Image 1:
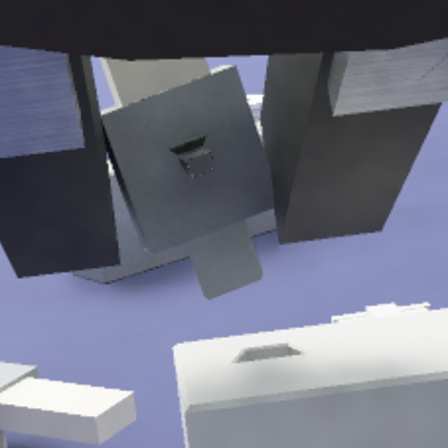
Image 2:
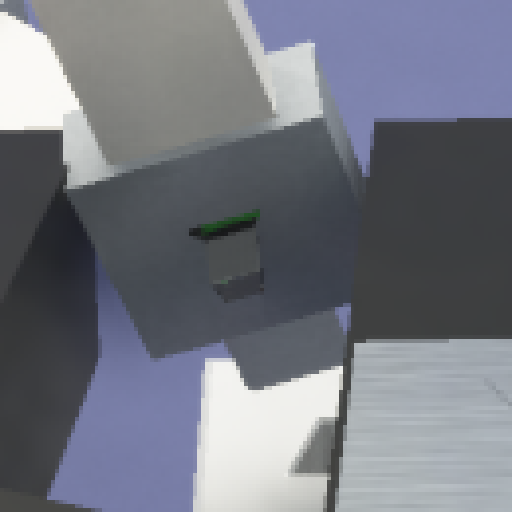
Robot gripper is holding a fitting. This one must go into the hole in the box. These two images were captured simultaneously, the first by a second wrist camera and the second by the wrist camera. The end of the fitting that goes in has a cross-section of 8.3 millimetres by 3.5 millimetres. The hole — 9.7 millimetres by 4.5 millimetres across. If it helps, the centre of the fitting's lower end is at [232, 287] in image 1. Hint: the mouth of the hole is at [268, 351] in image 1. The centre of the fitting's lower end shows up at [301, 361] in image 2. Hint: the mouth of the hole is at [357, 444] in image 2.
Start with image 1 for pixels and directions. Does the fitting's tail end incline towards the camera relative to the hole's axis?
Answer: No
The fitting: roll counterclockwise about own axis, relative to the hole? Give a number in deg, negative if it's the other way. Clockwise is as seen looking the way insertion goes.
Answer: 9
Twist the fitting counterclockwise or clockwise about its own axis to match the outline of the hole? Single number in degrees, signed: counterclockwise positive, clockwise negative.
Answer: -9
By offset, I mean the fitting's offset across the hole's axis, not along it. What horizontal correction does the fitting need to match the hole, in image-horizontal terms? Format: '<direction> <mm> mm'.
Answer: right 4 mm
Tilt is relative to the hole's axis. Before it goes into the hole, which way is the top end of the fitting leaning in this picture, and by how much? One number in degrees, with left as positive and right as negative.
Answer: 13°
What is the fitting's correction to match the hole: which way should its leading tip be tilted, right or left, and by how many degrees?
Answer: Left, 13 degrees
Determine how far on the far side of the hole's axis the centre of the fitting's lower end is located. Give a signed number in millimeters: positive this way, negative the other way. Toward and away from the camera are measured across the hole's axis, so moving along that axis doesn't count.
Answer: 1
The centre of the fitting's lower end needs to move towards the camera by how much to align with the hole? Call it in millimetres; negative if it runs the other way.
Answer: 1
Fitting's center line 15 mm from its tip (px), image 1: [194, 178]
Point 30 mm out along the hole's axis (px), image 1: [246, 123]
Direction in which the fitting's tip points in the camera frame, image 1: [0.33, 0.91, 0.27]
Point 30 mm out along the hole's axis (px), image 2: [334, 198]
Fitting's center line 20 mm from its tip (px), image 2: [220, 181]
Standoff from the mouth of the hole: 9 mm
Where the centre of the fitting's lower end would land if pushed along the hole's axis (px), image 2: [309, 428]
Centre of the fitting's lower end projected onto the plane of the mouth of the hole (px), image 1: [239, 351]
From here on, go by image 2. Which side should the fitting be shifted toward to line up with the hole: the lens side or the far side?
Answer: the lens side
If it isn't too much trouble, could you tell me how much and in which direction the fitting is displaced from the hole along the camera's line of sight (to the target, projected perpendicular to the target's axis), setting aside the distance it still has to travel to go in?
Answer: 2 mm away from the camera
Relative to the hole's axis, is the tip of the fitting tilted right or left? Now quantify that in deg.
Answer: 12 degrees right
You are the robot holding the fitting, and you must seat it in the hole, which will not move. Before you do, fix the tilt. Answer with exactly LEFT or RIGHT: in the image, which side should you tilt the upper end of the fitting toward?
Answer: RIGHT
